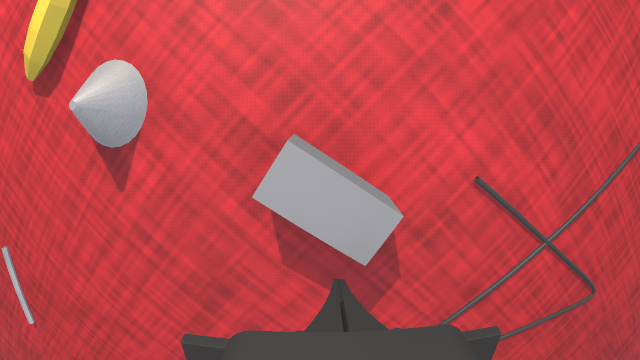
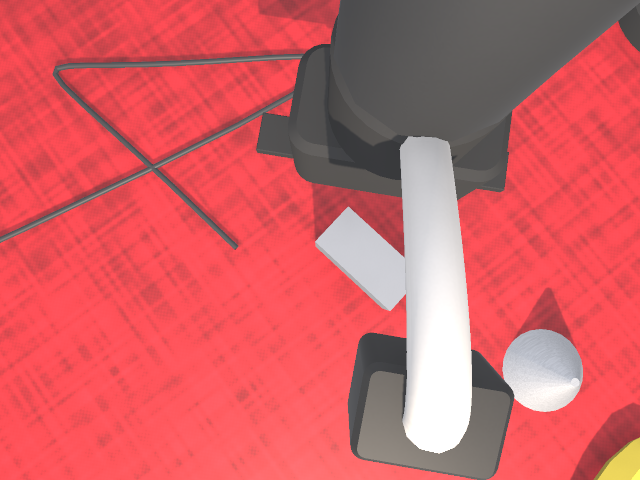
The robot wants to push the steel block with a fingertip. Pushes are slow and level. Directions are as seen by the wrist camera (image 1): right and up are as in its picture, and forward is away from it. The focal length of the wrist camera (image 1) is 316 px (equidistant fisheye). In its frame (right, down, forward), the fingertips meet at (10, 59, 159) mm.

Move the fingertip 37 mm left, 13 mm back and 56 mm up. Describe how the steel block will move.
It slides, and turns clockwise by about 15° (seen from above).

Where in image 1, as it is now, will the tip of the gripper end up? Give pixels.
(262, 184)
